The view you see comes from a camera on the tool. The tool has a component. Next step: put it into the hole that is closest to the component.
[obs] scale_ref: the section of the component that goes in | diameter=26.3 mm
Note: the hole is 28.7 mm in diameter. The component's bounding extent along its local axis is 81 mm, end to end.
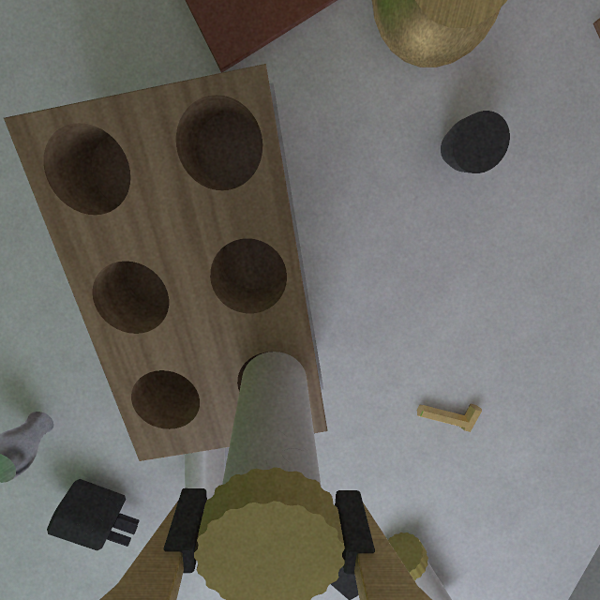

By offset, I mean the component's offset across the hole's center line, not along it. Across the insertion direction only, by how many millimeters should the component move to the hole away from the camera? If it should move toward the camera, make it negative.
+3 mm
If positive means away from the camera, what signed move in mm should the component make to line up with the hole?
+3 mm
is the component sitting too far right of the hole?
yes
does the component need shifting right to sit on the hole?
no
